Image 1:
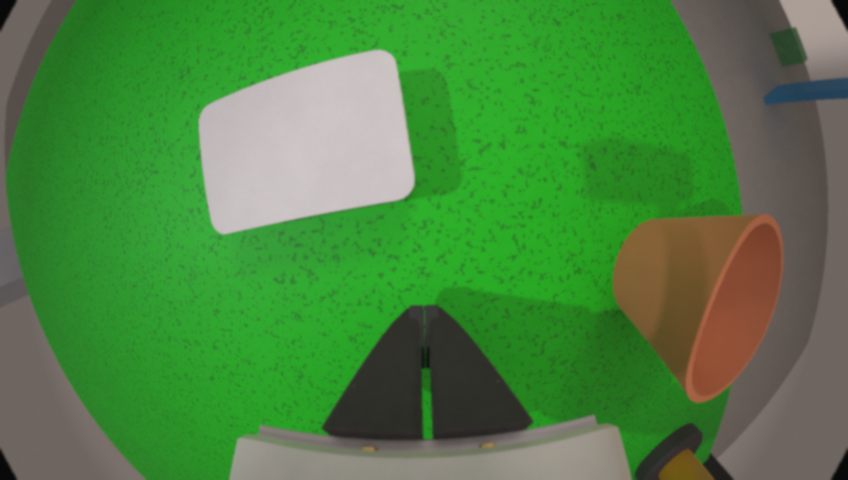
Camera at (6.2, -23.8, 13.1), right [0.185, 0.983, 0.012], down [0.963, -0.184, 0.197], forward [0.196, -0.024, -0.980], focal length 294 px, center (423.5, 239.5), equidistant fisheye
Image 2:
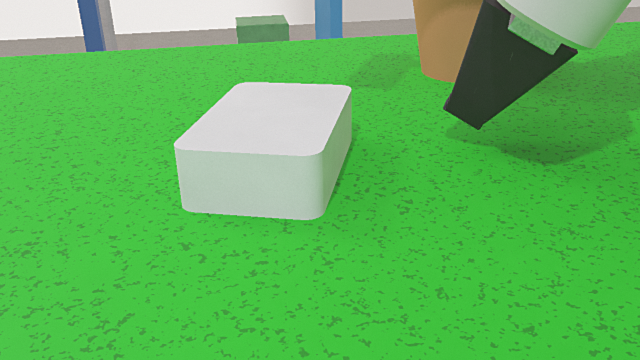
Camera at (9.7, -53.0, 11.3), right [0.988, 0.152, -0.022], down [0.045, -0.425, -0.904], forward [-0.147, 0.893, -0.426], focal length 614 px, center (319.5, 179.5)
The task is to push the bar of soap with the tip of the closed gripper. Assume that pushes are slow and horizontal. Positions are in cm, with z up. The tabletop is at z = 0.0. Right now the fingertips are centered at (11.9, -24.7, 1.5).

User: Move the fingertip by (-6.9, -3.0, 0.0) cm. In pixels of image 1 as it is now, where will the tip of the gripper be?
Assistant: (319, 173)

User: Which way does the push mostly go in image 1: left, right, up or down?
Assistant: up

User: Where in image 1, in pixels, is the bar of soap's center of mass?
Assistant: (301, 146)

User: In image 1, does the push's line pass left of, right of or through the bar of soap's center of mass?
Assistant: Through it

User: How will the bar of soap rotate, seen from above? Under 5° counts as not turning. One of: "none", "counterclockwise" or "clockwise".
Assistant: none

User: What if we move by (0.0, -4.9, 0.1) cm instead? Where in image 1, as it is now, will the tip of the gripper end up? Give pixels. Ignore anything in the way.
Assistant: (321, 333)

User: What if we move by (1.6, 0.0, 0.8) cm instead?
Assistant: (431, 357)

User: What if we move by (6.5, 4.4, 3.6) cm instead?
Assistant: (545, 449)

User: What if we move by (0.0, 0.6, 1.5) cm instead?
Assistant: (438, 331)

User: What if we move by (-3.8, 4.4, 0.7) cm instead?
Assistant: (518, 217)
